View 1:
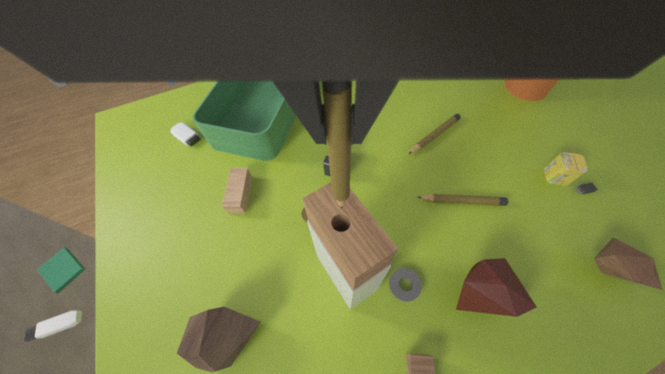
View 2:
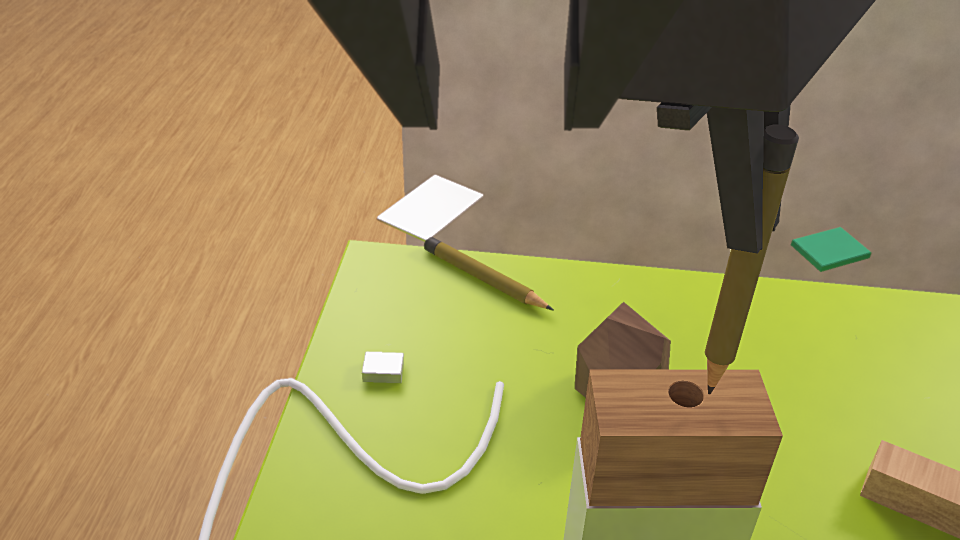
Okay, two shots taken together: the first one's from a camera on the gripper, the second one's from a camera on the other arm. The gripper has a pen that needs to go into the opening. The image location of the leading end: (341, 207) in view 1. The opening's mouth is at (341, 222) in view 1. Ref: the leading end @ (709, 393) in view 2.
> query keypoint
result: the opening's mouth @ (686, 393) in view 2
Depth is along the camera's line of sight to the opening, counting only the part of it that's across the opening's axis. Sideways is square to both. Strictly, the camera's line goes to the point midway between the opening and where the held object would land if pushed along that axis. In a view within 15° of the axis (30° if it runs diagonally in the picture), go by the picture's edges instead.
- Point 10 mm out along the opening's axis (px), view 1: (340, 216)
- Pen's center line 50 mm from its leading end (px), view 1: (339, 163)
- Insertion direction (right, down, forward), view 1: [0.04, 0.51, 0.86]
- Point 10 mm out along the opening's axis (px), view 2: (690, 374)
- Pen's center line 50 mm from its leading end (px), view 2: (738, 288)
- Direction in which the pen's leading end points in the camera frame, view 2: [-0.03, 0.78, 0.63]
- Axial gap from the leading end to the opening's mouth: 5.4 mm
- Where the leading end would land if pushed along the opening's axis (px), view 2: (706, 403)
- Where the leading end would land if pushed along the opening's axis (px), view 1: (341, 211)
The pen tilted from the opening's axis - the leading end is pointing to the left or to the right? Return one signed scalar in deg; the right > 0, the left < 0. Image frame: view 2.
0
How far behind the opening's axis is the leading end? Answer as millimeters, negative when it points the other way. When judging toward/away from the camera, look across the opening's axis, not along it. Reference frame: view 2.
-2.0
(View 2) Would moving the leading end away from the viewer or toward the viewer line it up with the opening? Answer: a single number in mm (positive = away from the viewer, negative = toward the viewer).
+2.0
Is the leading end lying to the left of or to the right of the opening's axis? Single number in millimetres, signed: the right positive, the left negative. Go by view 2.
+7.9
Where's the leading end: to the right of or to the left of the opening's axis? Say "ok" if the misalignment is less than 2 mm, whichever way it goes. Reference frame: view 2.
Right
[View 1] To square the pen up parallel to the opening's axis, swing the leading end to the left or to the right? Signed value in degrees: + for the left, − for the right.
0
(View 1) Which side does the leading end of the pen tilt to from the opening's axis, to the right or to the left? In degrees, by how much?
0°
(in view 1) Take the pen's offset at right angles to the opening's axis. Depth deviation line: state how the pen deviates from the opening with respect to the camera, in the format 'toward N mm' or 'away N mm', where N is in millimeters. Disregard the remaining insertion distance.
away 8.2 mm
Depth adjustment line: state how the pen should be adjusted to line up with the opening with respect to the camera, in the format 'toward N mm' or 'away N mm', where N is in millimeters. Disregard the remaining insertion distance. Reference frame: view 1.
toward 8.2 mm
